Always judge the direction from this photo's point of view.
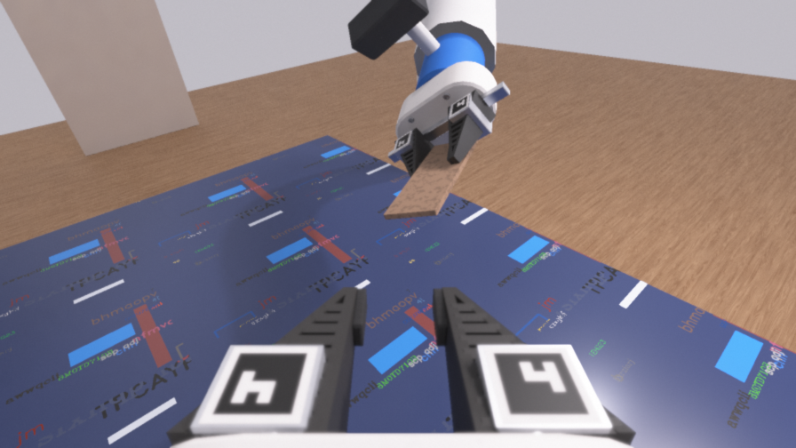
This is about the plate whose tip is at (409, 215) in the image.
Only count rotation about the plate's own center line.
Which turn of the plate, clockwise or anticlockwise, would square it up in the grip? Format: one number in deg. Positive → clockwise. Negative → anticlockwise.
-18.4

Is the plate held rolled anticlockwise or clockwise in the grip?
clockwise
